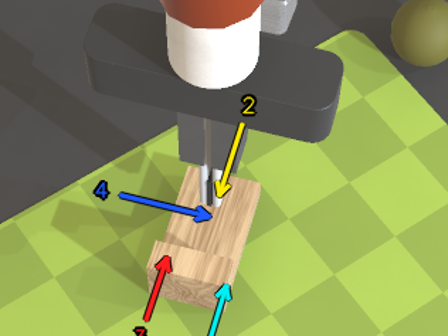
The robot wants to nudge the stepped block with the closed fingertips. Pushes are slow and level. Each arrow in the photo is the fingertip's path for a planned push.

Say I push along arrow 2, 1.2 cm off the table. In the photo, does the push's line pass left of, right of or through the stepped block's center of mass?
Through it

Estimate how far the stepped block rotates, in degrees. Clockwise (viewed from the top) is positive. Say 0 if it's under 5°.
0
